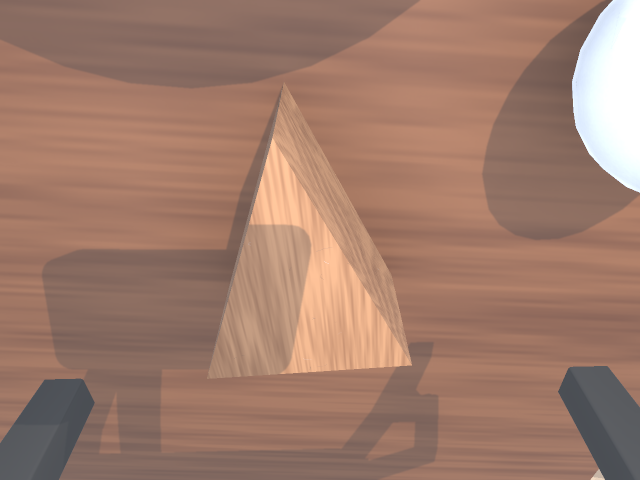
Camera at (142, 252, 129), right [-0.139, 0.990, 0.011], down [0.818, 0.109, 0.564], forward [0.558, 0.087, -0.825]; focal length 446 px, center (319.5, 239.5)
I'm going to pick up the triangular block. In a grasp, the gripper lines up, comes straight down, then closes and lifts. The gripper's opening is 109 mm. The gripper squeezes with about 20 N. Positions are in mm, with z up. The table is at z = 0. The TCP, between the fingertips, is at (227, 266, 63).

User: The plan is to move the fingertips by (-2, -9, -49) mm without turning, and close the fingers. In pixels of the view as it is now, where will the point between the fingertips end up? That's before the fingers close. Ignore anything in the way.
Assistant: (295, 249)

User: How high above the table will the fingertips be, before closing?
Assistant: 14 mm

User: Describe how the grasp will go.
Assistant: It's held firmly, and lifts cleanly.
